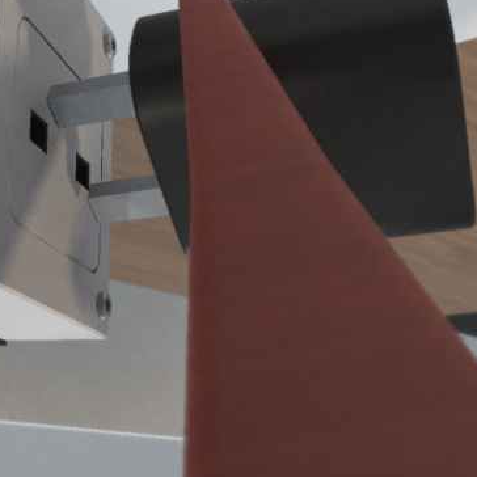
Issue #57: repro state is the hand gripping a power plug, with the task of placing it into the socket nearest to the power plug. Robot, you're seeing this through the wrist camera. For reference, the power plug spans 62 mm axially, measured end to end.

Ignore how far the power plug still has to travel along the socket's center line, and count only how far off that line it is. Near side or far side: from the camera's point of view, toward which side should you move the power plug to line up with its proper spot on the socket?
Far side
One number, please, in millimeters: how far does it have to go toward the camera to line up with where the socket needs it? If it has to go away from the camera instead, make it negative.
-2 mm
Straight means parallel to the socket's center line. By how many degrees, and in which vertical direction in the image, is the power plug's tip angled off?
4° down
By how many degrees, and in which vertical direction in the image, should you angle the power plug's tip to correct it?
4° up
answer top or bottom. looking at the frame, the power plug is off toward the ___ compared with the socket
bottom
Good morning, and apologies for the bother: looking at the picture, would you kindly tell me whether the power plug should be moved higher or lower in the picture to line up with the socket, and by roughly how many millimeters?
Higher, by 1 mm
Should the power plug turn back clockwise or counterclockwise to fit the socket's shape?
counterclockwise
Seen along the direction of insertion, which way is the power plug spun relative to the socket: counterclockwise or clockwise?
It's spun clockwise.
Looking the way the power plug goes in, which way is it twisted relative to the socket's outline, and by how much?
Clockwise, 32°
